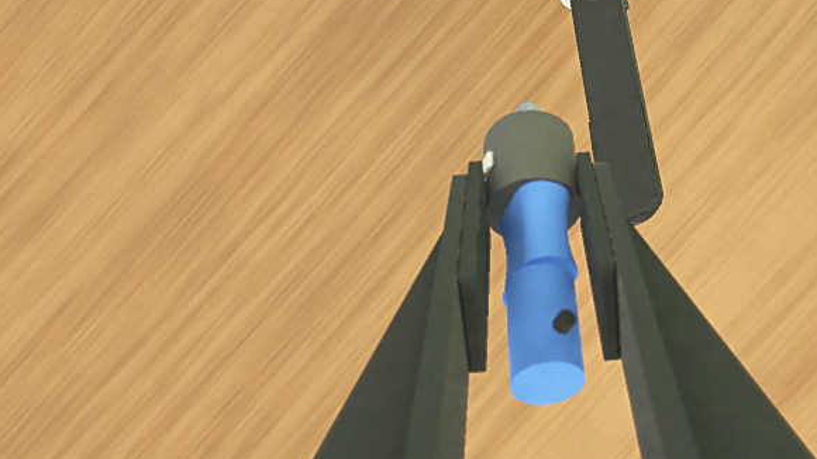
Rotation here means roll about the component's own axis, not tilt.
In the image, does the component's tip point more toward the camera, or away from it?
away
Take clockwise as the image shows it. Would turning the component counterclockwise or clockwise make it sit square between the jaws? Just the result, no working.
counterclockwise
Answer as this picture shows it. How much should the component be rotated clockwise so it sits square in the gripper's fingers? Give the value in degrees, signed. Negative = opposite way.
-26
